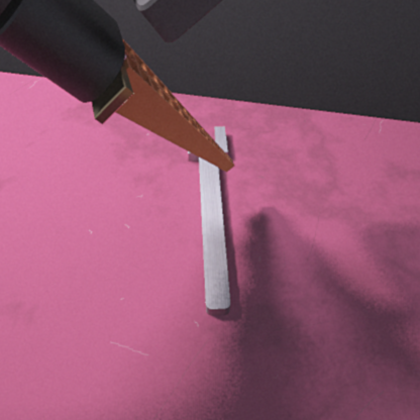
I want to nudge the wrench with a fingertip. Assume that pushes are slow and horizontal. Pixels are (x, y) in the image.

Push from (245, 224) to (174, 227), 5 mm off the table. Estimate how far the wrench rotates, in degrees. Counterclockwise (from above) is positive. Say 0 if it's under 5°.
-28
